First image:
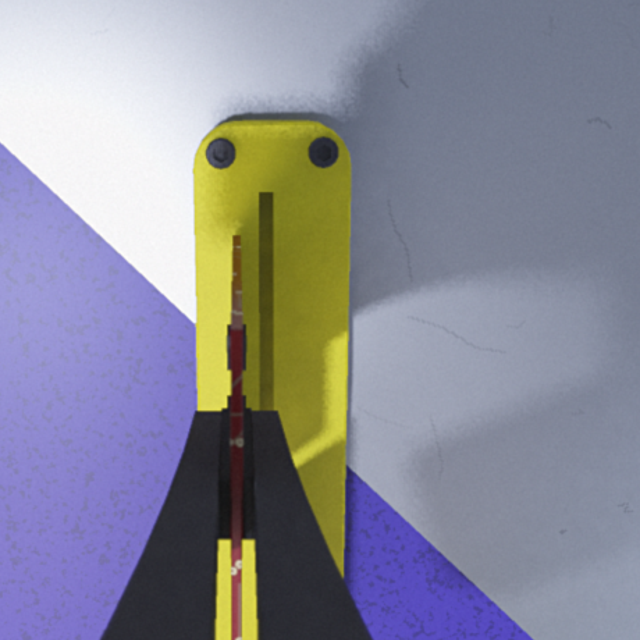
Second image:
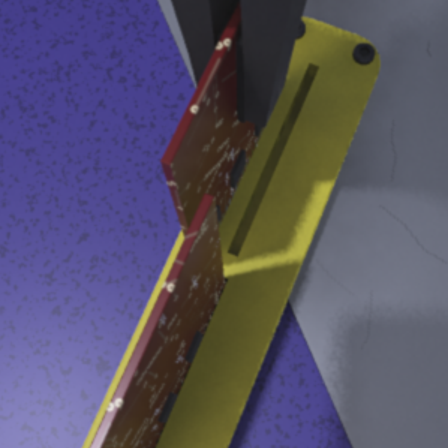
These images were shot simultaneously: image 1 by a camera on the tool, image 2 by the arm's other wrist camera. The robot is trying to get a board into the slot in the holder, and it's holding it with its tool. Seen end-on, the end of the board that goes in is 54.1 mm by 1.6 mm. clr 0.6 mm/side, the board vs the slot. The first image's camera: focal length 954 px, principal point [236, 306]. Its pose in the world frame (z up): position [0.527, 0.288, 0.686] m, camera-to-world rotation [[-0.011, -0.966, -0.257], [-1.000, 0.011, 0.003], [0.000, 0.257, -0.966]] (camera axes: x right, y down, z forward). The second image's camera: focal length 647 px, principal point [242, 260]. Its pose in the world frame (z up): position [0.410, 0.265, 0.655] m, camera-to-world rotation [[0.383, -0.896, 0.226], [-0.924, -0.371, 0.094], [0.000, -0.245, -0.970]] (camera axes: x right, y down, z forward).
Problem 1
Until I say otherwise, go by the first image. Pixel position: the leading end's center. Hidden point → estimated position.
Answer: [236, 368]
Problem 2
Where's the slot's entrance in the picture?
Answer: [266, 331]
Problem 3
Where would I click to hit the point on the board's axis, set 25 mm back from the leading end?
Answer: [236, 415]
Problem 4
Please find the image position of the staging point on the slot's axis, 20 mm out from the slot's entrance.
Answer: [269, 362]
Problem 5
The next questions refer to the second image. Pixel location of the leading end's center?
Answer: [241, 171]
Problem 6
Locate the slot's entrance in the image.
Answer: [275, 156]
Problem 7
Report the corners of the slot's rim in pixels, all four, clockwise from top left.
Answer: [309, 62], [319, 66], [237, 256], [226, 252]
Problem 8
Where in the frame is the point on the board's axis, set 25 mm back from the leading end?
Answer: [241, 126]
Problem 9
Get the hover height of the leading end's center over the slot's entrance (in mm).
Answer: 1
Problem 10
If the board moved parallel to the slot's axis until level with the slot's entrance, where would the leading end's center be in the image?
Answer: [241, 173]
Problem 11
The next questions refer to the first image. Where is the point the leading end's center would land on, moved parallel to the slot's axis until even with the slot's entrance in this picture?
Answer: [236, 367]
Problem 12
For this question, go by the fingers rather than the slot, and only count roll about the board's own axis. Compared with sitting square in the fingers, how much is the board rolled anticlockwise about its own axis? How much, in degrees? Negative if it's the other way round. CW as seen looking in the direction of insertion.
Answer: 0.0
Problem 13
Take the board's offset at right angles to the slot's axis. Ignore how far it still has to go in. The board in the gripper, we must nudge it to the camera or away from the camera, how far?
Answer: To the camera, 7 mm.
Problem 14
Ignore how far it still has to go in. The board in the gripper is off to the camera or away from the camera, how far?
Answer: Away from the camera, 7 mm.
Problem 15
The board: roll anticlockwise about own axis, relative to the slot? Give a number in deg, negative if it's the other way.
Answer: -0.6
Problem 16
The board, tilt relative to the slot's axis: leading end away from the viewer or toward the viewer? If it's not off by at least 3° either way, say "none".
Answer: none
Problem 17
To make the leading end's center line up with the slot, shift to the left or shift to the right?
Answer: Right
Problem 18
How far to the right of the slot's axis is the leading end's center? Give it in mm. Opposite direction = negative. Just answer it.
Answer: -6
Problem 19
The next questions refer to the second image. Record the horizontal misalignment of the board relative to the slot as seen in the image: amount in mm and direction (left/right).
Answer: 8 mm left
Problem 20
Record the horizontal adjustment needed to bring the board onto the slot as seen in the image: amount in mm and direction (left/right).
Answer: 8 mm right
